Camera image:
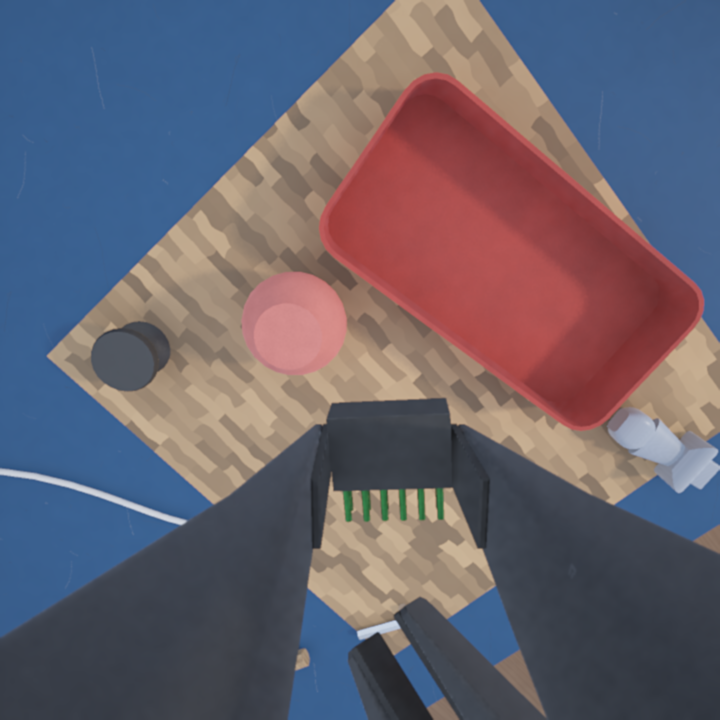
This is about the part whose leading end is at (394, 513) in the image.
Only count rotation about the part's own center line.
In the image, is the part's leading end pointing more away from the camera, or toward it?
Away
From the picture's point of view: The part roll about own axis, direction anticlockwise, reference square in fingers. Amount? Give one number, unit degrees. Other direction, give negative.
-4
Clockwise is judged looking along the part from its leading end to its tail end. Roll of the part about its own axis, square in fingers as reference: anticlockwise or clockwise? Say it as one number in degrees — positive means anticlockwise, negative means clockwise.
+4
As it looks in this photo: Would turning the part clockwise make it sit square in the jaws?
No
